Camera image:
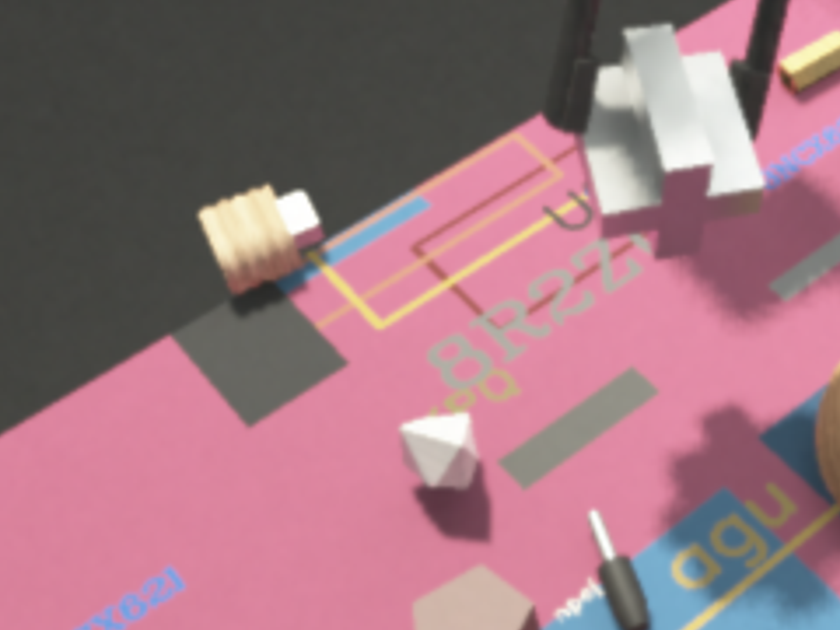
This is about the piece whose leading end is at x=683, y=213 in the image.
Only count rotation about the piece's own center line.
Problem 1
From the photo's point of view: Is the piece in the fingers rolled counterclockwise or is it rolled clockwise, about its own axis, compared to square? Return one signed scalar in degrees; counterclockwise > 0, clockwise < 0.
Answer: 19
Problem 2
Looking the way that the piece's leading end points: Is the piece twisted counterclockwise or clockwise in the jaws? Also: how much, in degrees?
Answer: clockwise, 19°
